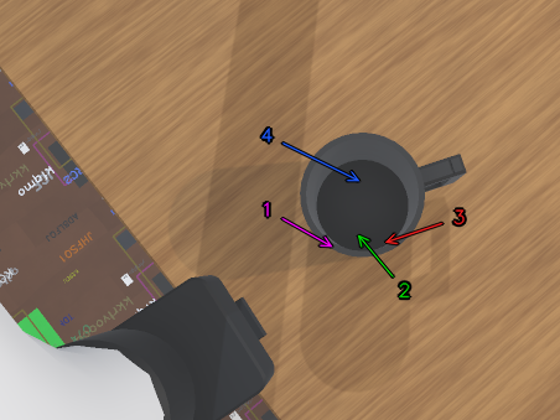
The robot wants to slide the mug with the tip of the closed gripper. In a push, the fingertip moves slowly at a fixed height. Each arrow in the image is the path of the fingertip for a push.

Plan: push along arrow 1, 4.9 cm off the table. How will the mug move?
It slides, and turns counterclockwise by about 30° (seen from above).

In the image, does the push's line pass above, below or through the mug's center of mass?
Below it

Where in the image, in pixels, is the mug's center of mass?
(371, 198)

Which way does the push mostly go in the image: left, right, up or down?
right

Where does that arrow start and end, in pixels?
From (282, 218) to (331, 246)
